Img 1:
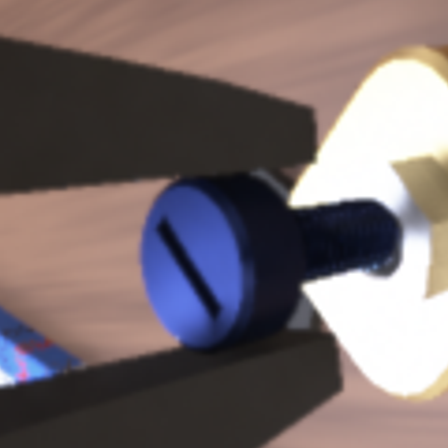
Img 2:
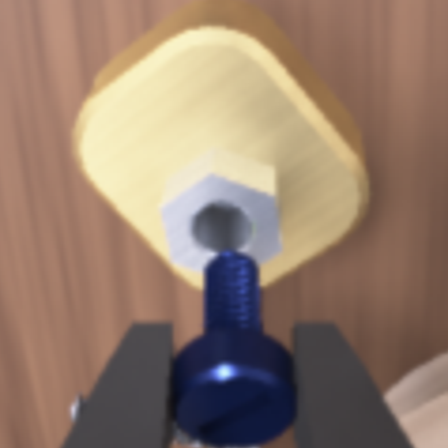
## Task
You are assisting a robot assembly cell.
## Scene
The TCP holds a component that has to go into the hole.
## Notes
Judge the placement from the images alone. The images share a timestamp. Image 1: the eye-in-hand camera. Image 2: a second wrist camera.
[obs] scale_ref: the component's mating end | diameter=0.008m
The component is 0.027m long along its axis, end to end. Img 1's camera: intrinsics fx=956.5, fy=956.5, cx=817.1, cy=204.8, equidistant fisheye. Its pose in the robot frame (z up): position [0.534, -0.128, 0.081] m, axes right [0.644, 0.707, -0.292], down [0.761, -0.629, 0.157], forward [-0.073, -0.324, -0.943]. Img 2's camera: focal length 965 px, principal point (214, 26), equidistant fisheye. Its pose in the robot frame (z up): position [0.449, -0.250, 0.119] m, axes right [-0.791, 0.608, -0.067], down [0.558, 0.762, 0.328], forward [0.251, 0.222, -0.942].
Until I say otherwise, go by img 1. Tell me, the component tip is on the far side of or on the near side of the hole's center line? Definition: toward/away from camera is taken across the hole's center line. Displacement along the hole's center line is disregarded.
near side

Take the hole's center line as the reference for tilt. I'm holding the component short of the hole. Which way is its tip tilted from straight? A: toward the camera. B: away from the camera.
B

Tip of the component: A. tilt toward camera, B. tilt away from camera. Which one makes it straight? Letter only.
A

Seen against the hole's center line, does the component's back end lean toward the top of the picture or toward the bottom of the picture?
up
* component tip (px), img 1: (371, 231)
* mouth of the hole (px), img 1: (374, 240)
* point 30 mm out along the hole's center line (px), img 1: (162, 301)
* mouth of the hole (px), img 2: (221, 230)
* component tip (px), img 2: (231, 270)
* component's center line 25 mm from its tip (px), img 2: (234, 402)
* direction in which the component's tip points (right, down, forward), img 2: [0.00, -0.43, 0.90]
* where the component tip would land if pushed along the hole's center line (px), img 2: (233, 254)
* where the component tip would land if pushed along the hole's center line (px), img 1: (397, 224)

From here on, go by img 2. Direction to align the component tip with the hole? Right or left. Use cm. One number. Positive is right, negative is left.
-0.20

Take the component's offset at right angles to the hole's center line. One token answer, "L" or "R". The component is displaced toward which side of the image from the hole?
R
